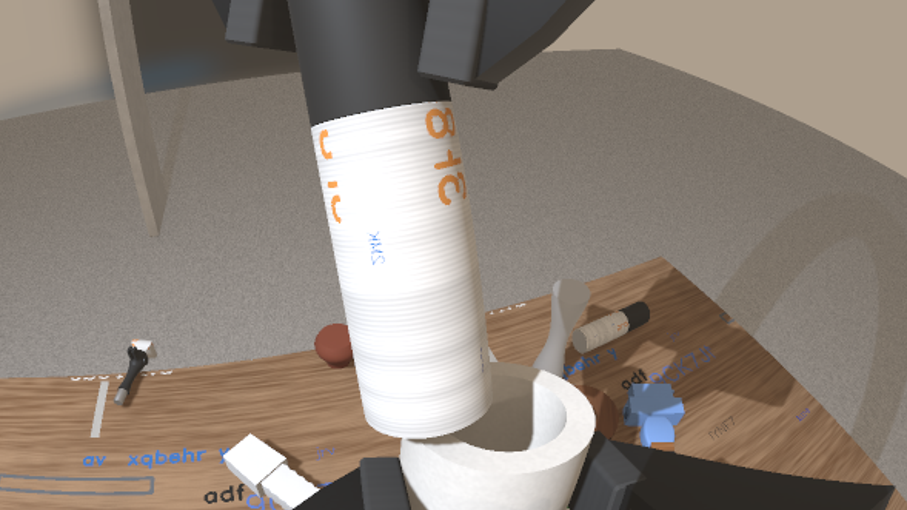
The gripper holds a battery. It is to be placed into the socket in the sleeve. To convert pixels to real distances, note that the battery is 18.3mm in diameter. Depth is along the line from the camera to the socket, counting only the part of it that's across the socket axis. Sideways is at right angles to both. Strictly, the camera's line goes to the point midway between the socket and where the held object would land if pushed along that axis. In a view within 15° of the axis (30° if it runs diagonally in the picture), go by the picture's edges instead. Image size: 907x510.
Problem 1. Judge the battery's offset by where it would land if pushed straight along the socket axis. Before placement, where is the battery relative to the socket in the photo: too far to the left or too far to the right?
It's too far to the left.
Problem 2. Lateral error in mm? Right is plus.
-10.8 mm
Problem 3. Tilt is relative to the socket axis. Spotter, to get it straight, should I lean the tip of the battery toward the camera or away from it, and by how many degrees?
Away from the camera, 2.9°
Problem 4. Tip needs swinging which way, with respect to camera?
Away from the camera.
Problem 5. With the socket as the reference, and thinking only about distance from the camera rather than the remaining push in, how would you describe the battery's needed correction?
Further from the camera
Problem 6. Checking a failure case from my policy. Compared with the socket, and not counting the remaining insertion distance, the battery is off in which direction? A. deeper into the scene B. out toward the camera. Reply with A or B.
B
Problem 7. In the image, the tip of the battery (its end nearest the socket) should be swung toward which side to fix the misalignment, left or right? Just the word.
left
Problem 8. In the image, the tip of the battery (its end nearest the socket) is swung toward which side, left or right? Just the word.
right
